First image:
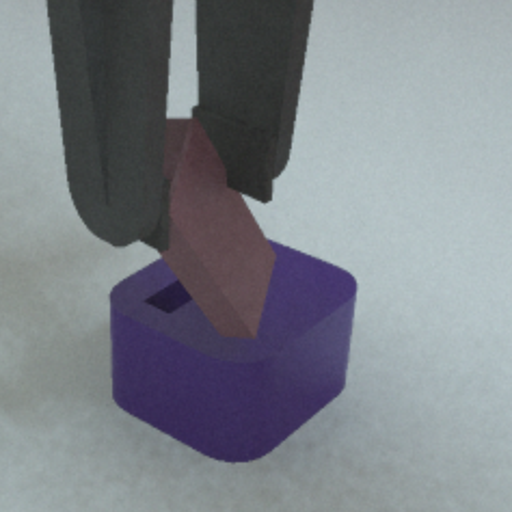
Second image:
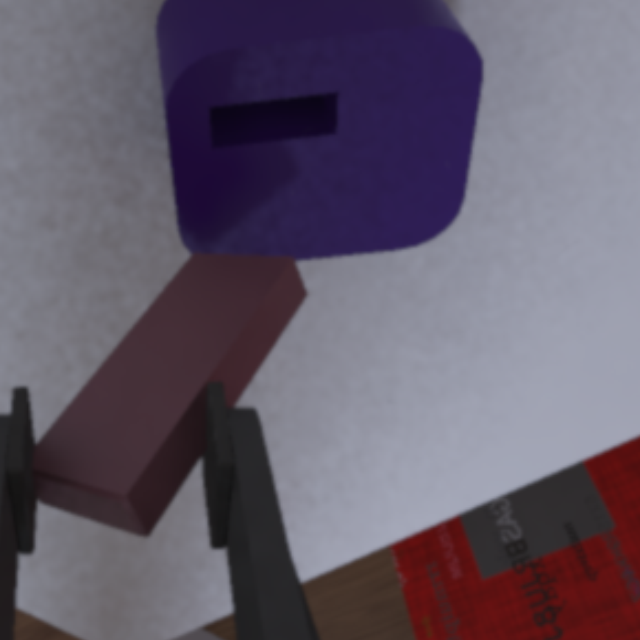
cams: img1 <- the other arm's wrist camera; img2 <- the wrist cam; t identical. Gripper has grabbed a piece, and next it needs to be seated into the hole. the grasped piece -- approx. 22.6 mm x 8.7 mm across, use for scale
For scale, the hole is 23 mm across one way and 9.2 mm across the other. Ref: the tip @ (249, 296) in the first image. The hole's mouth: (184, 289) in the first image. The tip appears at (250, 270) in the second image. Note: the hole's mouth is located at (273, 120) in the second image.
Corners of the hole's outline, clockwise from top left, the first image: (142, 301), (198, 267), (225, 278), (169, 313)
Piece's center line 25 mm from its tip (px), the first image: (215, 244)
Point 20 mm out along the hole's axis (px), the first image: (185, 222)
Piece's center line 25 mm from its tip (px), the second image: (184, 359)
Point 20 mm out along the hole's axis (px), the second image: (293, 187)
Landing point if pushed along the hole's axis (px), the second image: (242, 231)
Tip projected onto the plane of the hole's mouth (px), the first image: (247, 336)
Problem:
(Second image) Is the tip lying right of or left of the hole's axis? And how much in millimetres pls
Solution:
10.7 mm left
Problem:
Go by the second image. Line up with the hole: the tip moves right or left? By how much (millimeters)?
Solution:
10.7 mm right
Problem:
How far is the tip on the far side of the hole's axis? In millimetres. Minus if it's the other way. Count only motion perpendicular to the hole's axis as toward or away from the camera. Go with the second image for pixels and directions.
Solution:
24.3
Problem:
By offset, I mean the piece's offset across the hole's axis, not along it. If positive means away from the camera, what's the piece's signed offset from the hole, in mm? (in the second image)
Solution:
+24.3 mm
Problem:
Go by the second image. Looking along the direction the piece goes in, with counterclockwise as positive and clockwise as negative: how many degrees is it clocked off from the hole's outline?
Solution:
19°
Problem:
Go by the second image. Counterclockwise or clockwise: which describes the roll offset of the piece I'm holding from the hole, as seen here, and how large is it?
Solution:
Counterclockwise, 19°.
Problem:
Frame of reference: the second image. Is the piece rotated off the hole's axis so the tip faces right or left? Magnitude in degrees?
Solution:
34° right
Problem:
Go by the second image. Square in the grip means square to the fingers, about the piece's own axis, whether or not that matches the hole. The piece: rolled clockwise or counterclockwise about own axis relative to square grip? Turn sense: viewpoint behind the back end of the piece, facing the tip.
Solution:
Counterclockwise
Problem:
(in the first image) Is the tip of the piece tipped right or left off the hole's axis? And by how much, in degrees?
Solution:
20° right
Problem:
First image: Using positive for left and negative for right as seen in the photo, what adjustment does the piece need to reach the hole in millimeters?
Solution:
+16.5 mm
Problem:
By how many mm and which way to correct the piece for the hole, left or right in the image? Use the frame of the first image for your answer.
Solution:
16.5 mm left
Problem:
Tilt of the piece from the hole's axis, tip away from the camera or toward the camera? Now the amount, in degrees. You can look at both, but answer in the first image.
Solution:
29° away
